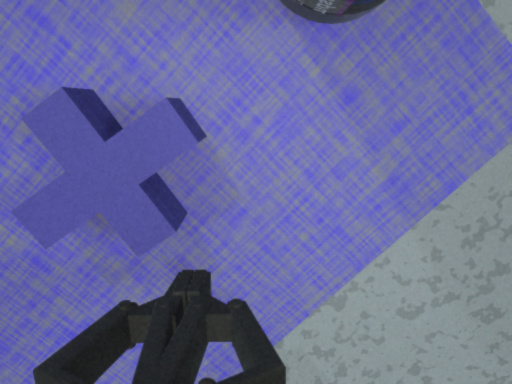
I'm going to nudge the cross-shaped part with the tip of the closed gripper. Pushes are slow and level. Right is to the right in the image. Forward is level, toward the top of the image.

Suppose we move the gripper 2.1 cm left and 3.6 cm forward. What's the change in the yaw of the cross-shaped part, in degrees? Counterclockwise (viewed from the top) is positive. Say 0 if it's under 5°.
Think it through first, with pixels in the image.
The push goes from (195, 283) to (145, 212).
In the image, it goes mostly up.
The center of mass is at (115, 171).
The push's line passes through the center of mass.
Pushing up, through the center of mass, slides it with almost no turn.
Answer: 0
